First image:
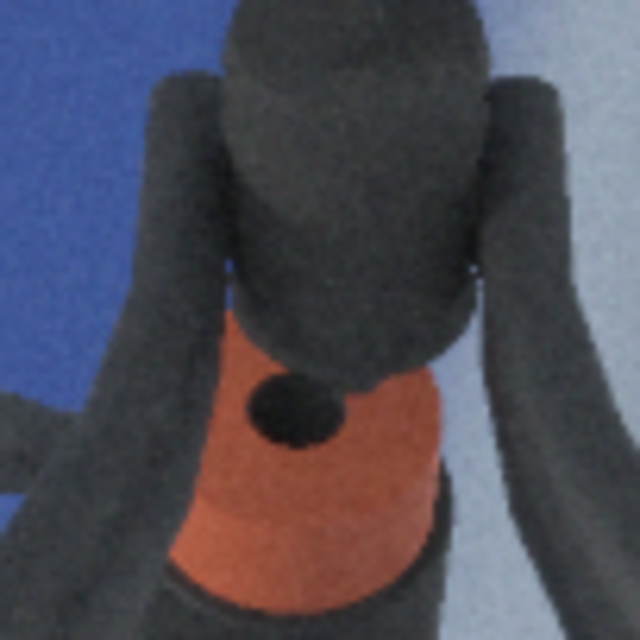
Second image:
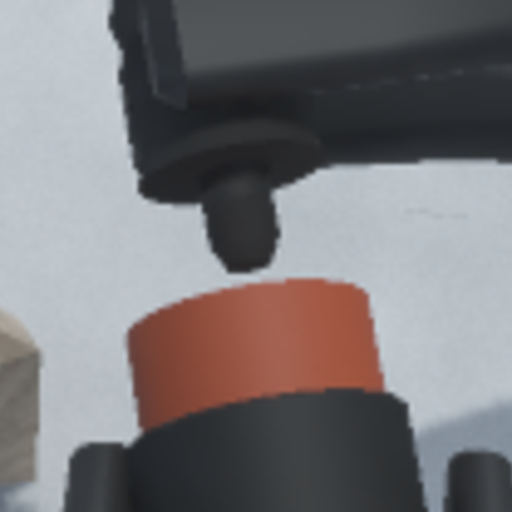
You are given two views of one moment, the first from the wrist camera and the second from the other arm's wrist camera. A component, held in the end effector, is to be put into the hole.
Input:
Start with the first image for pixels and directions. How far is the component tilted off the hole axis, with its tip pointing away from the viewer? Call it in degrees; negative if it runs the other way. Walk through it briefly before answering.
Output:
Tip at [352, 375]
20 mm back along its center line: [355, 143]
If it were straight, that would be at [370, 148]
The difference has a component of 4.7 px away from the viewer
At about 11.75 px/mm, that's 4.7 / 11.75 = 0.4 mm
Its rear end leans asin(0.4 / 20) = 1° that way, so its tip points toward the viewer
Answer: -1
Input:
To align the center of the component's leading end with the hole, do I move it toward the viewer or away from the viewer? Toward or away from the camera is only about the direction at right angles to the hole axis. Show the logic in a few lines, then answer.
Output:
The first image: tip at [352, 375], hole at [296, 409]
The second image: tip at [249, 267], hole at [247, 320]
Let g be the gap along the axis, d the offset away from the first image's camera, and s the offset to the right in the first image
s ≈ 3.5 mm
In the first image it looks 2.4 mm out along the axis: 0.65 g + 0.76 d - 0.01 s = 2.4
In the second image it looks 4.1 mm out along the axis: 0.96 g + 0.04 d - 0.26 s = 4.1
Solving: g = 5.3 mm, d = -1.3 mm
Answer: away
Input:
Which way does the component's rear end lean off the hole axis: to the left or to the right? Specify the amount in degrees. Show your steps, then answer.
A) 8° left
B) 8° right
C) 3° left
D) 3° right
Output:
Tip at [352, 375]
20 mm back along its center line: [355, 143]
If it were straight, that would be at [370, 148]
The difference has a component of 15.8 px to the left
At about 16.89 px/mm, that's 15.8 / 16.89 = 0.9 mm
Its rear end leans asin(0.9 / 20) = 3° that way, so its tip points to the right
Answer: C
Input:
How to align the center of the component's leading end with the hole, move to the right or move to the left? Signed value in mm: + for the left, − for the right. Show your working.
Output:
Tip at [352, 375], hole at [296, 409]
Gap along the axis ≈ 5.3 mm
Pushed straight in, it lands at [347, 429]
Its miss has a component of 52.4 px to the right
Scale that way ≈ 15.18 px/mm
Offset = 52.4 / 15.18 = 3.5 mm
Answer: 3.5
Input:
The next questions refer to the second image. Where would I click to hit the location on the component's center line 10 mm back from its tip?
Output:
[227, 148]
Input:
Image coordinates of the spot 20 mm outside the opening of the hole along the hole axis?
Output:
[206, 81]
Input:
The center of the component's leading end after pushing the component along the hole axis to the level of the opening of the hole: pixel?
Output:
[260, 330]
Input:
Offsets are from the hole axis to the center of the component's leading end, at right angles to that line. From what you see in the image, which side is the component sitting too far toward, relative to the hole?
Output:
The right
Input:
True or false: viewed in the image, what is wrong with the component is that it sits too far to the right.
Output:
True
